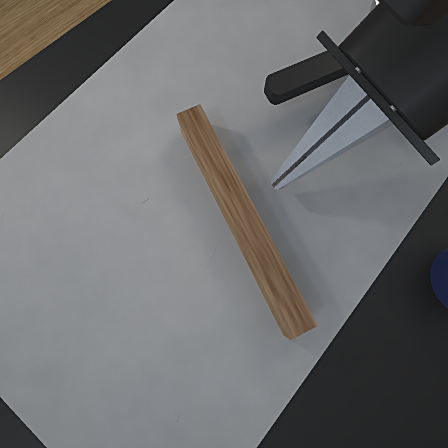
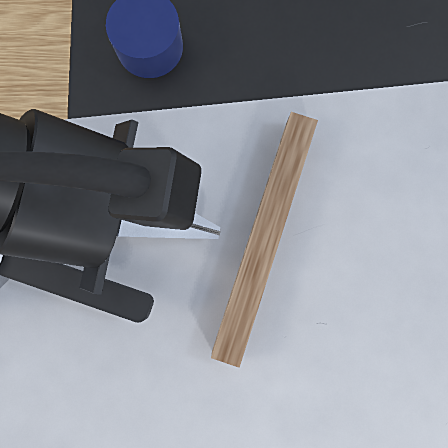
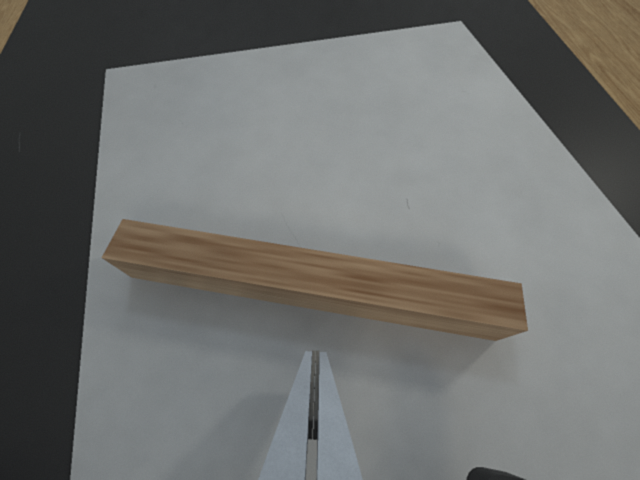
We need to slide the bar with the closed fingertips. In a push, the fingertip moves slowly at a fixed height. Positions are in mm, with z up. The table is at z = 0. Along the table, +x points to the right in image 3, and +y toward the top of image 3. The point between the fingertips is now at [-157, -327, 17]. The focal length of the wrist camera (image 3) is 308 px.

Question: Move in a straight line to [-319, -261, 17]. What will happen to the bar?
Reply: It slides along with almost no turn.
